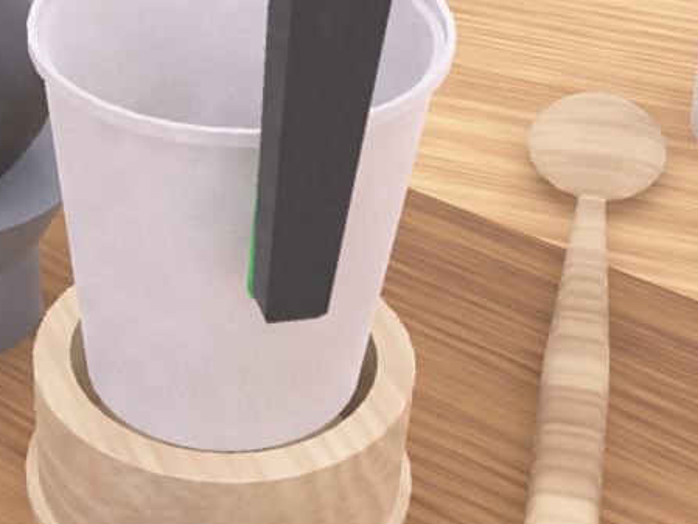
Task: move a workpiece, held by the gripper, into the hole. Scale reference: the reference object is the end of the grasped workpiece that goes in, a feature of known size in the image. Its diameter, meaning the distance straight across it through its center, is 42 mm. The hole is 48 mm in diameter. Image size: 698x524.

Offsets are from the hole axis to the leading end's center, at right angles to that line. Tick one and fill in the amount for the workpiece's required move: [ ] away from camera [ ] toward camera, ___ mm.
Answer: Away from camera, 2.6 mm
